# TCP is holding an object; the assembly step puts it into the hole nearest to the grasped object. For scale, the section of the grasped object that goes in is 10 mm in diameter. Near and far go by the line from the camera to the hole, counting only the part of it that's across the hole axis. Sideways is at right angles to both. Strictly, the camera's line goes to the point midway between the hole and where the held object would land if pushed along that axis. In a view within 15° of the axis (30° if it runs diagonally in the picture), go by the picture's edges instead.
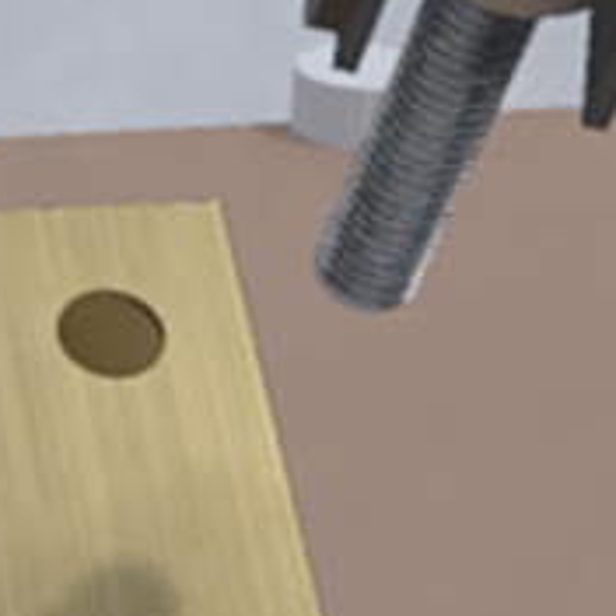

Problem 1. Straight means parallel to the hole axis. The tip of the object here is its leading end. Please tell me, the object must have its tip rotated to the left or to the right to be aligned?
To the right.
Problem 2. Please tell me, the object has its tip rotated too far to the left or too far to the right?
Too far to the left.
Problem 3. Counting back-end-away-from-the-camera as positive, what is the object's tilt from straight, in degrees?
4 degrees
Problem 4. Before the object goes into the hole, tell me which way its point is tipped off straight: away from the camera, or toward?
Toward
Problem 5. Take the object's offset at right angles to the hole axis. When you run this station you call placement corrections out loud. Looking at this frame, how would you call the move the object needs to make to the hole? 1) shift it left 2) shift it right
1
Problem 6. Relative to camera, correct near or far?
Far
